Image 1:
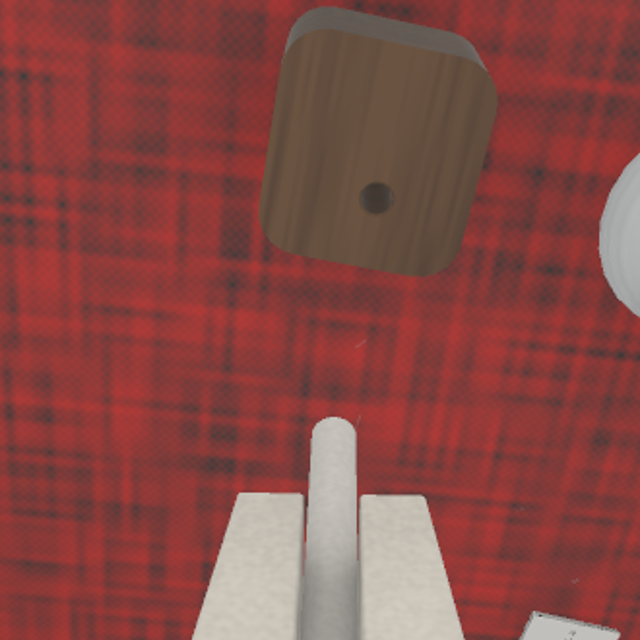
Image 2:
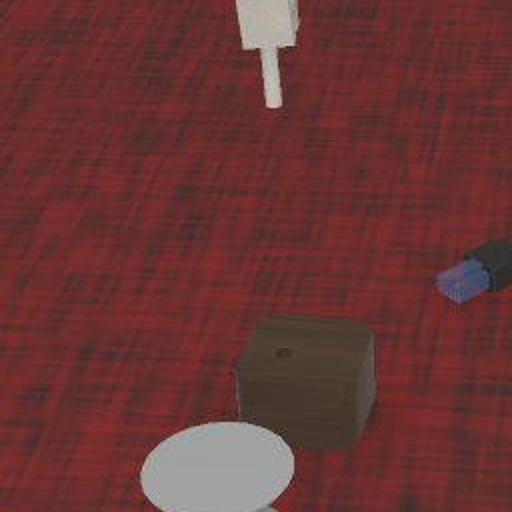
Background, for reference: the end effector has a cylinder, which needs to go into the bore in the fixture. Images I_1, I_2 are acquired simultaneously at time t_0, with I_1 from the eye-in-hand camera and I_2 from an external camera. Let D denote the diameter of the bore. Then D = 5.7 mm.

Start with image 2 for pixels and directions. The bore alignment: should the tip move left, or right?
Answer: Left
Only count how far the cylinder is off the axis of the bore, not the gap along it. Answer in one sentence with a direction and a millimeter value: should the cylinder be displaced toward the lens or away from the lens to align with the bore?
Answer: It should be displaced 6.9 mm toward the lens.
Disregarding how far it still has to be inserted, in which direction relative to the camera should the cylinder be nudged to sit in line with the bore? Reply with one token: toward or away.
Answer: toward
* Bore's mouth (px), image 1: (376, 199)
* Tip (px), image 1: (333, 436)
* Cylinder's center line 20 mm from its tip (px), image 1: (331, 550)
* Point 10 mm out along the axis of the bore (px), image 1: (378, 217)
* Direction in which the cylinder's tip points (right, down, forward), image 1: [0.00, -0.56, 0.83]
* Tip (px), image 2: (274, 104)
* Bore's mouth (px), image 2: (283, 352)
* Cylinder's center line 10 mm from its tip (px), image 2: (271, 75)
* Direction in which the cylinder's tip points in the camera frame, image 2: [0.04, 0.90, 0.43]
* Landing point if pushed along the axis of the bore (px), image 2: (288, 339)
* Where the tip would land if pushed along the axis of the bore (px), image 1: (337, 192)
